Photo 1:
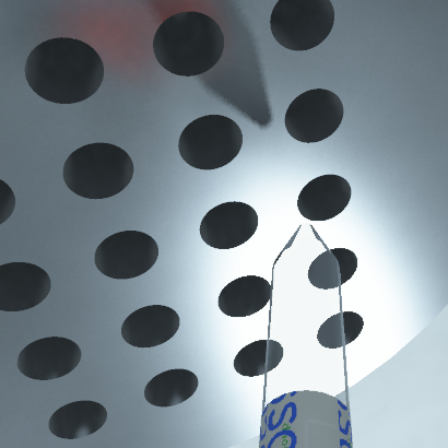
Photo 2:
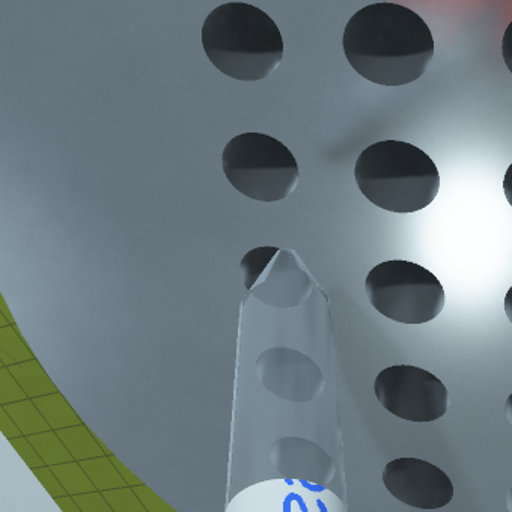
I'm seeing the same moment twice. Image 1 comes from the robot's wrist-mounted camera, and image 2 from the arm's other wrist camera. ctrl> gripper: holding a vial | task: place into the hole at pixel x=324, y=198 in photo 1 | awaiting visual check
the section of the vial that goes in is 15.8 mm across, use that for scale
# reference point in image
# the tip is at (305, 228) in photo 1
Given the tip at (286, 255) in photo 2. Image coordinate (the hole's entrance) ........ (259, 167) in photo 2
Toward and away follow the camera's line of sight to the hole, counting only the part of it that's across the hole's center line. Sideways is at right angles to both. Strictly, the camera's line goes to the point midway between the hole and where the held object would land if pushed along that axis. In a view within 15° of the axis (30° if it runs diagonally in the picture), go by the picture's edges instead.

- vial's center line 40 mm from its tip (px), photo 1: (305, 372)
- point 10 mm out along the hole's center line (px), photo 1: (335, 220)
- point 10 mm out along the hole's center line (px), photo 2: (243, 196)
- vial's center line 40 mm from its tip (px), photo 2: (286, 453)
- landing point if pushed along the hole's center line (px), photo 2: (310, 200)
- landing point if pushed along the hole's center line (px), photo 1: (288, 188)
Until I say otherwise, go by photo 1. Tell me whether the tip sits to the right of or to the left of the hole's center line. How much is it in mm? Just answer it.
left, 8 mm
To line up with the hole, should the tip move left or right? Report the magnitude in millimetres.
right, 8 mm
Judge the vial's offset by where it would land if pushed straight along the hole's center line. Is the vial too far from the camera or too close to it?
Too close to the camera, by 9 mm.
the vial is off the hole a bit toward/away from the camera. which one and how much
toward, 9 mm
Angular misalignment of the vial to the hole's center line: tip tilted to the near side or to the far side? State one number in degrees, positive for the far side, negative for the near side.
6
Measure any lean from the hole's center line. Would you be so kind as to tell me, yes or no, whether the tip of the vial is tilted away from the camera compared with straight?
Yes
